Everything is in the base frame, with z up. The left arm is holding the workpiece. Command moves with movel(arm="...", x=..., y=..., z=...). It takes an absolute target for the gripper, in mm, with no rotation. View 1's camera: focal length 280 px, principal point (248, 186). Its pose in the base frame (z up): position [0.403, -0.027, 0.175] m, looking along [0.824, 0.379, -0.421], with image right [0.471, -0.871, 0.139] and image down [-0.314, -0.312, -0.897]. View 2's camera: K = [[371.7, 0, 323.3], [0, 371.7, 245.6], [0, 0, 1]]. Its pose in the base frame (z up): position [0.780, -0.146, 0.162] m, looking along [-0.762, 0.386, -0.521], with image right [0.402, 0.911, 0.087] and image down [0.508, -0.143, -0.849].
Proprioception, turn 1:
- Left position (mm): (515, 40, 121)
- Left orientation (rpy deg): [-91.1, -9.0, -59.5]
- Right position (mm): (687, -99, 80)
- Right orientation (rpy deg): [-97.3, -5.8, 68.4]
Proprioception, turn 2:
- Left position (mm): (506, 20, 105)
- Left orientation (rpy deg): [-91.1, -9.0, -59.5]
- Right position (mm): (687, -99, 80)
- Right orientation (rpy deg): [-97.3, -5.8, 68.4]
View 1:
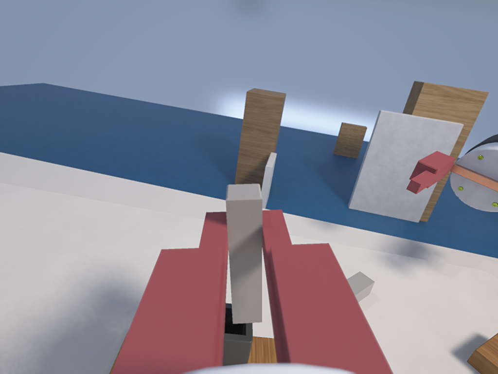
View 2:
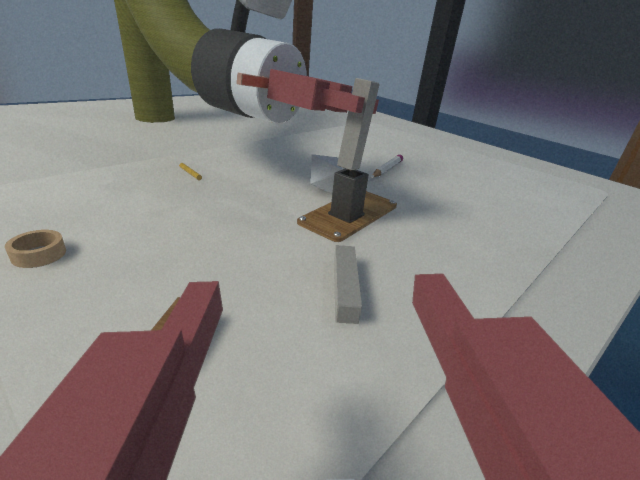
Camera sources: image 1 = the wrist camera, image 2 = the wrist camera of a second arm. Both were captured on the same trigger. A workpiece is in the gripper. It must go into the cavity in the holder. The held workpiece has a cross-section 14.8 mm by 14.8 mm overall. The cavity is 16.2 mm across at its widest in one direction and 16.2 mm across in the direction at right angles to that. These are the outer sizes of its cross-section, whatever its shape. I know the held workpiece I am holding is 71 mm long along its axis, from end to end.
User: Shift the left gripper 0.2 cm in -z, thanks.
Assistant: movel(arm="left", x=506, y=20, z=103)
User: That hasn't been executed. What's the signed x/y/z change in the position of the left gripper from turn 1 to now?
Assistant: (-9, -20, -16)
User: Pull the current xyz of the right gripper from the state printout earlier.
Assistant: (687, -99, 80)
